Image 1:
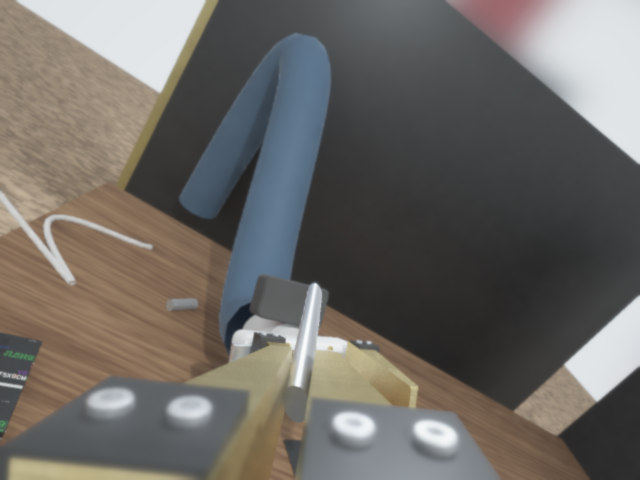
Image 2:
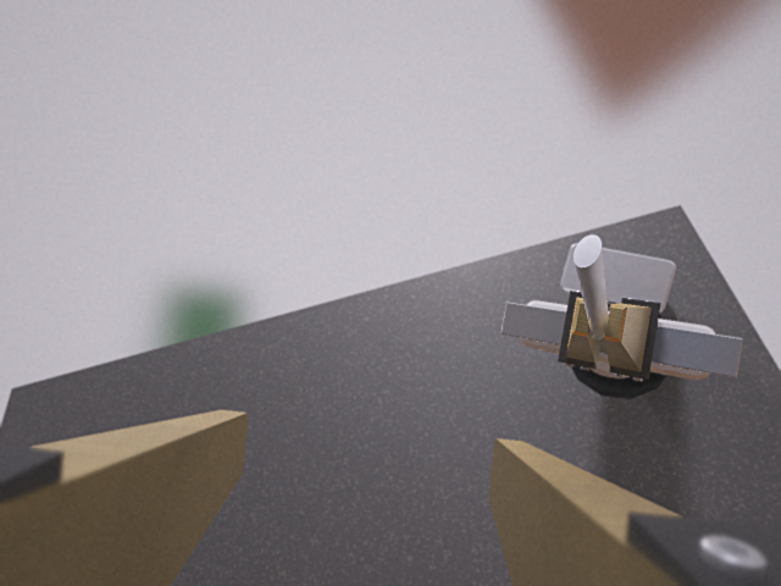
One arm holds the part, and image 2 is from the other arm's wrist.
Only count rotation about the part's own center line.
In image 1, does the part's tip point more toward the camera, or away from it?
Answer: away
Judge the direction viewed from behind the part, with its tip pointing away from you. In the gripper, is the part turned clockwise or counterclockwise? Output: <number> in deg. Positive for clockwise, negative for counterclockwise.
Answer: -14
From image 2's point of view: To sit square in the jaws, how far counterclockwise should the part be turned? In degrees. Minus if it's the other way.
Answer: 14
